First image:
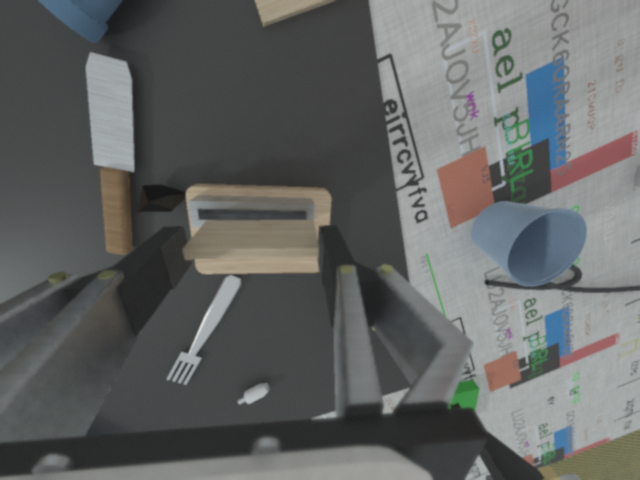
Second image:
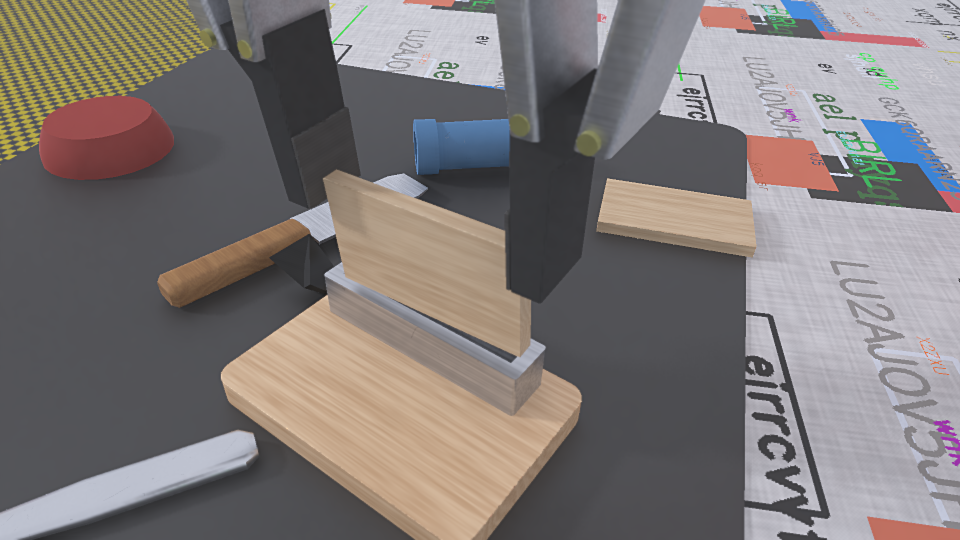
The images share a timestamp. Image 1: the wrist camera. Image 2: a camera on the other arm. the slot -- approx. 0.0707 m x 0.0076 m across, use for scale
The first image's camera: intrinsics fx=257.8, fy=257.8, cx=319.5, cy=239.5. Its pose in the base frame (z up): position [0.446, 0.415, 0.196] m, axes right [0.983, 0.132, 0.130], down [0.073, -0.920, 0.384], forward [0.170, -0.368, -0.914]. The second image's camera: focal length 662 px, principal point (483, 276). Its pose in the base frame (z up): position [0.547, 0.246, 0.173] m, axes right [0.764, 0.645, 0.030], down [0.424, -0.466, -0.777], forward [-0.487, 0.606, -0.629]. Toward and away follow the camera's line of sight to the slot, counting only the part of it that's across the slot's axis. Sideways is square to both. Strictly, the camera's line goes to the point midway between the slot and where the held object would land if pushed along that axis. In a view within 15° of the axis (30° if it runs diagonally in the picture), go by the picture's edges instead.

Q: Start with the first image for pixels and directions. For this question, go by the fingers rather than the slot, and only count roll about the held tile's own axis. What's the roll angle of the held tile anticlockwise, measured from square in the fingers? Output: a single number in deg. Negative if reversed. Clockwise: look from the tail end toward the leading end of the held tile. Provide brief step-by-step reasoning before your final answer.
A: Across its leading end, its midline runs from (207, 224) to (313, 223)
Square in the fingers, that would run from (207, 224) to (313, 223)
So it's rolled about 0°
Answer: 0

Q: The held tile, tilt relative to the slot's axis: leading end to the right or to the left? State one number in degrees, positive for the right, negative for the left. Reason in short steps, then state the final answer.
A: Leading end at (261, 224)
30 mm back along its center line: (255, 245)
If it were straight, that would be at (257, 242)
The difference has a component of 1.1 px to the left
At about 1.87 px/mm, that's 1.1 / 1.87 = 0.6 mm
Its tail end leans asin(0.6 / 30) = 1° that way, so its leading end points to the right
Answer: 1

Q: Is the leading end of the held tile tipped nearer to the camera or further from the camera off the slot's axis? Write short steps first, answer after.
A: If it were straight, the held tile would be seen about 20° from end-on
It's seen about 24° from end-on
Its tail end leans 24 - 20 = 4° further from the camera, so its leading end points nearer to the camera
Answer: nearer

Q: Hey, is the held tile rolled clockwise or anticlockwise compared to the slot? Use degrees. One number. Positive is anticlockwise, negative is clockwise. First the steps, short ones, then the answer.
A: Across its leading end, its midline runs from (207, 224) to (313, 223)
Matched to the slot, that would run from (206, 222) to (313, 225)
So it's rolled about 2° anticlockwise
Answer: 2

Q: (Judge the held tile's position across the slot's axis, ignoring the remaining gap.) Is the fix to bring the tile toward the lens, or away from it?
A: Toward the lens, 2.7 mm.

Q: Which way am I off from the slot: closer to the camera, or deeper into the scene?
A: Deeper into the scene.

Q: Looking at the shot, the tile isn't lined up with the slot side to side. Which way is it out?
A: Right

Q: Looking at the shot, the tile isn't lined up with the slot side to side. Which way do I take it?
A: Left
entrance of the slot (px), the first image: (254, 215)
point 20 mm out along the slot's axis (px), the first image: (250, 225)
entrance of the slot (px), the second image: (428, 308)
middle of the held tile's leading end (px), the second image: (432, 309)
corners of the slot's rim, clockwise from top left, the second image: (343, 273), (359, 262), (524, 348), (510, 363)
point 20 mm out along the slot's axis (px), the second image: (427, 260)
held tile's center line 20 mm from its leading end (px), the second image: (426, 260)
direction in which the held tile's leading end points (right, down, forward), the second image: [0.04, 0.76, 0.65]
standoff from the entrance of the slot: 5.6 mm
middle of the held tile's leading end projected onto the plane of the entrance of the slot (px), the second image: (432, 322)
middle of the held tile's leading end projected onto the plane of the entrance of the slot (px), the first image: (262, 221)

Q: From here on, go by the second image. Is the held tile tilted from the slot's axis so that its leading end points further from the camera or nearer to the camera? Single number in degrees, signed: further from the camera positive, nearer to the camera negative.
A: 1

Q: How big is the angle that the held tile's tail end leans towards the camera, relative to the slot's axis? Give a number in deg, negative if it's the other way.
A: 1
